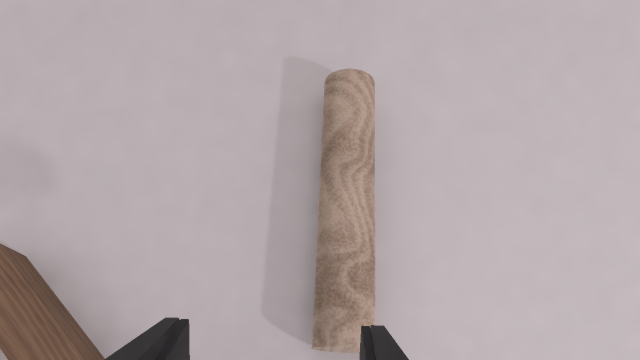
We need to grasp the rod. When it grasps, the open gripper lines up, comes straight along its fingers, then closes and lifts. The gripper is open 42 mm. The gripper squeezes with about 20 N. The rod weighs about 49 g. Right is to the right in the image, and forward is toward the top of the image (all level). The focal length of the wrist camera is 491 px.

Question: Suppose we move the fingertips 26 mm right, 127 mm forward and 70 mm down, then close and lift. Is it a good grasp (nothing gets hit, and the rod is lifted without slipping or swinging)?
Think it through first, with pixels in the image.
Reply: Open fingertips: (304, 82) and (391, 85)
Their height above the table: 39 mm
Way in: clear.
Between the pads: nothing. They close 9 mm short of it.
Answer: No.
